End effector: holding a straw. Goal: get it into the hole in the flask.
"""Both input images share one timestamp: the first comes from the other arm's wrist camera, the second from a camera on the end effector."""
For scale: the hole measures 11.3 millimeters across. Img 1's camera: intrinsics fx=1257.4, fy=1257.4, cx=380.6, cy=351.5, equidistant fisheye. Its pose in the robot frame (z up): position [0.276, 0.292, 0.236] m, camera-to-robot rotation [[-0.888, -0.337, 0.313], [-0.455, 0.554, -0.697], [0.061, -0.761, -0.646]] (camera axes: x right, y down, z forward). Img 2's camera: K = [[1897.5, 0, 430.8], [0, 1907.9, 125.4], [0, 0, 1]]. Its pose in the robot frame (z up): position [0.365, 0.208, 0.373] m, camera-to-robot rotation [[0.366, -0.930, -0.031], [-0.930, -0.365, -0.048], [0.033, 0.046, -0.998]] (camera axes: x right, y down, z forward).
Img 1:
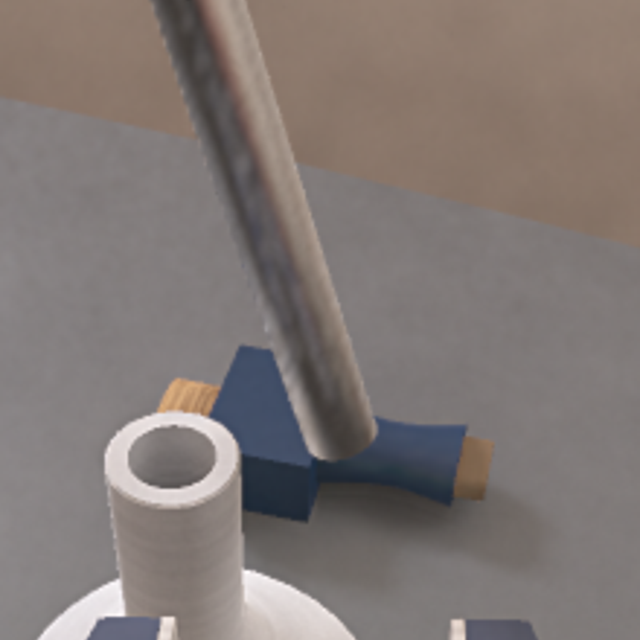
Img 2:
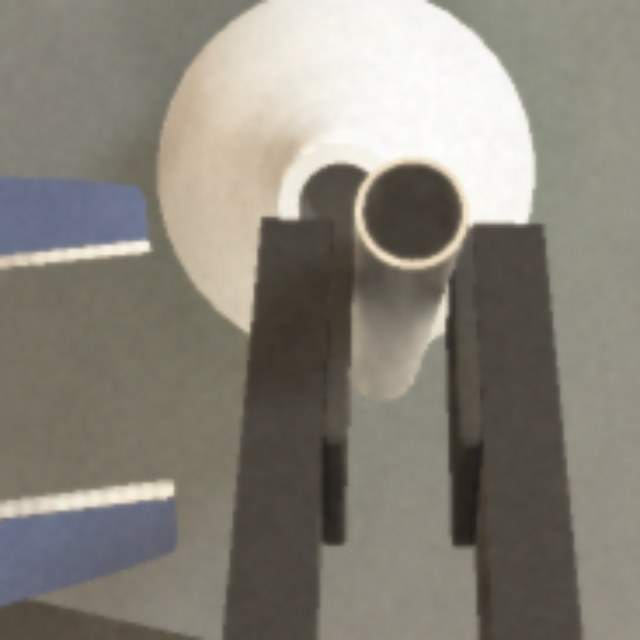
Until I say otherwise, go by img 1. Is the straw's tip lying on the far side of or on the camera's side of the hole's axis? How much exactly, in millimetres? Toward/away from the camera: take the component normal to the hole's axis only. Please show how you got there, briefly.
Leading end at (341, 435), hole at (172, 456)
Gap along the axis ≈ 1.9 mm
Pushed straight in, it lands at (340, 445)
Its miss has a component of 9.4 px away from the camera
Scale that way ≈ 5.63 px/mm
Offset = 9.4 / 5.63 = 1.7 mm
Answer: 1.7 mm to the far side
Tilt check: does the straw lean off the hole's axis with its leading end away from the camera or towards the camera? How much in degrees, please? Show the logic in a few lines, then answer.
If it were straight, the straw would be seen about 46° from end-on
It's seen about 50° from end-on
Its tail end leans 50 - 46 = 4° away from the camera, so its leading end points towards the camera
Answer: 4° towards
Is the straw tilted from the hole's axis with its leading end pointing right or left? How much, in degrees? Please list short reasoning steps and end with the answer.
Leading end at (341, 435)
50 mm back along its center line: (223, 80)
If it were straight, that would be at (362, 78)
The difference has a component of 137.6 px left
At about 9.77 px/mm, that's 137.6 / 9.77 = 14.1 mm
Its tail end leans asin(14.1 / 50) = 16° that way, so its leading end points right
Answer: 16° right
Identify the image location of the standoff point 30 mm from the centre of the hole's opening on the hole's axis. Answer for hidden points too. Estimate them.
(159, 262)
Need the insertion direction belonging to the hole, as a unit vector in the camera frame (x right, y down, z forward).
[-0.06, 0.76, 0.65]
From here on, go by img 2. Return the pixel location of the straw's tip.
(382, 365)
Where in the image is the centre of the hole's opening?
(341, 205)
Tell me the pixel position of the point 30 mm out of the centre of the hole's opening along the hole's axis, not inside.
(337, 228)
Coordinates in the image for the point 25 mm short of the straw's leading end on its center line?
(387, 338)
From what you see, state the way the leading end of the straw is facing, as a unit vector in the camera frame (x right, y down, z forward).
[-0.05, 0.24, 0.97]
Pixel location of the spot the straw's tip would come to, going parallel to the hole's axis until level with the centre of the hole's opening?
(382, 362)
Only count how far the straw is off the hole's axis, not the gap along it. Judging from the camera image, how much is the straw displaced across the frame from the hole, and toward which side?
5.4 mm toward the right
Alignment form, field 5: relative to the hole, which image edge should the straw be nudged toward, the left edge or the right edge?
Left edge
